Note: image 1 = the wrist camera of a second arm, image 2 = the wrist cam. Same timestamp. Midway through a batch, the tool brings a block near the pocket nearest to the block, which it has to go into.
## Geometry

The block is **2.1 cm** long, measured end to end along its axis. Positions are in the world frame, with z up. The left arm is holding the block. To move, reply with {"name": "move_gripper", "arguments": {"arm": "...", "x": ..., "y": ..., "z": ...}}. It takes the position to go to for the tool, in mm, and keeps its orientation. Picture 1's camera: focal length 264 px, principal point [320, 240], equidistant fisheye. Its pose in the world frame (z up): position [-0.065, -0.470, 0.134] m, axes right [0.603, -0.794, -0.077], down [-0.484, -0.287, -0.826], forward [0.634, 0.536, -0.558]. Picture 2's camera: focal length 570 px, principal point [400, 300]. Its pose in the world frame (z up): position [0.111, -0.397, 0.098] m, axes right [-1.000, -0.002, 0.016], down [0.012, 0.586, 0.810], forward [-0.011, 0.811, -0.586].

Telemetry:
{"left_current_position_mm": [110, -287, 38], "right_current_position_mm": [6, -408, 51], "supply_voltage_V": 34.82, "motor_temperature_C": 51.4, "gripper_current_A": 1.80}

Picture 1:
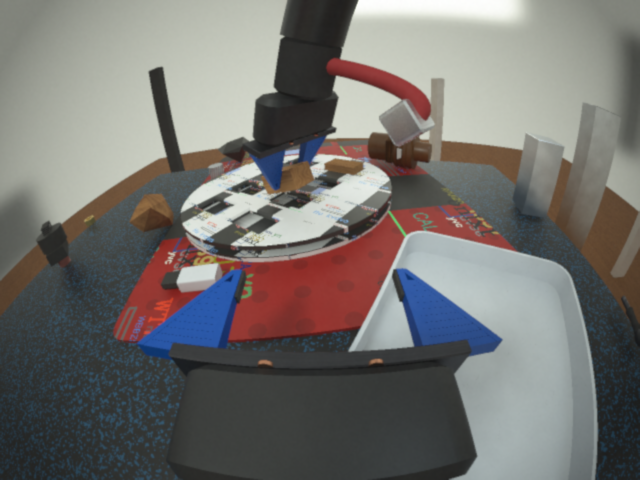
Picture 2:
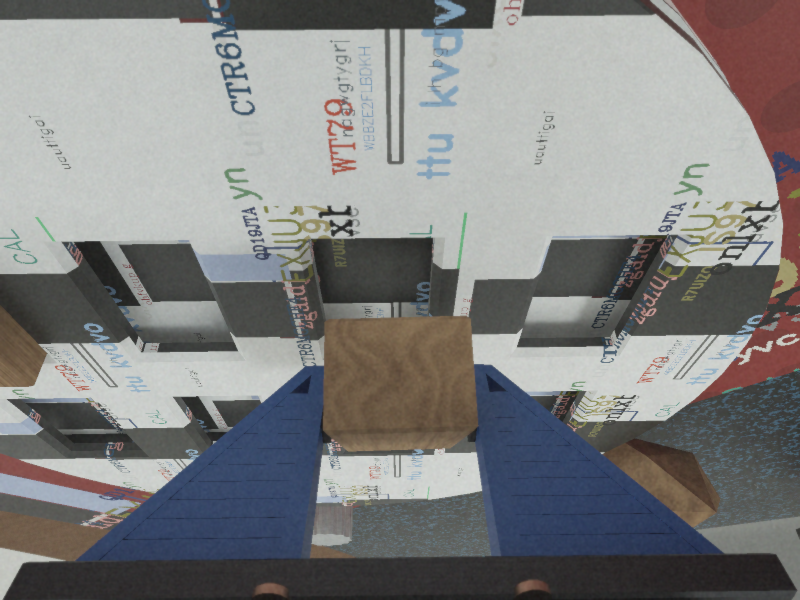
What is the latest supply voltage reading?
34.82 V
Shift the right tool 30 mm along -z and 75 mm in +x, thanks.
{"name": "move_gripper", "arguments": {"arm": "right", "x": 81, "y": -408, "z": 21}}
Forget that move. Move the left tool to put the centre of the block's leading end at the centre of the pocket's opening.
{"name": "move_gripper", "arguments": {"arm": "left", "x": 115, "y": -280, "z": 23}}
